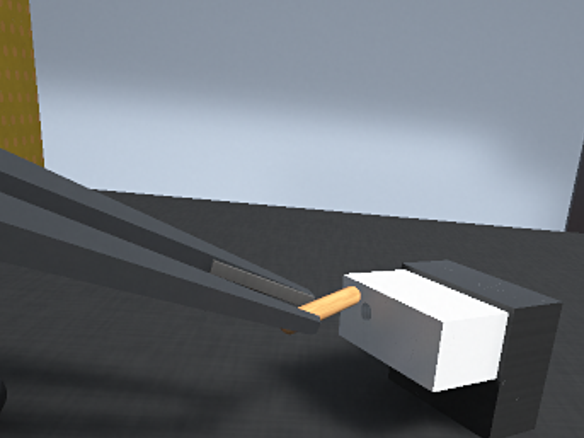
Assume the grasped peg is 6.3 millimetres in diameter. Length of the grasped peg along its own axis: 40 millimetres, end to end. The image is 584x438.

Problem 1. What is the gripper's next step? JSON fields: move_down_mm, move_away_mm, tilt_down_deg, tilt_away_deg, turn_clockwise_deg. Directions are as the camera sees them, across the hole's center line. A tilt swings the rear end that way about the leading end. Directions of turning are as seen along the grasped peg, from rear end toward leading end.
{"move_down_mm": 6.1, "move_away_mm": 2.2, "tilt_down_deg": -9, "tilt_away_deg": 28, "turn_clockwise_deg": 0}
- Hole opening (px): (366, 312)
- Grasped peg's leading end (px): (352, 295)
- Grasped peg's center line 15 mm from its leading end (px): (330, 305)
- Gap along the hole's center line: 6.5 mm
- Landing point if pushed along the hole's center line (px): (367, 294)
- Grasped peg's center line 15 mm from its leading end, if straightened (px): (313, 299)
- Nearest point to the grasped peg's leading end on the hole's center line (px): (350, 314)
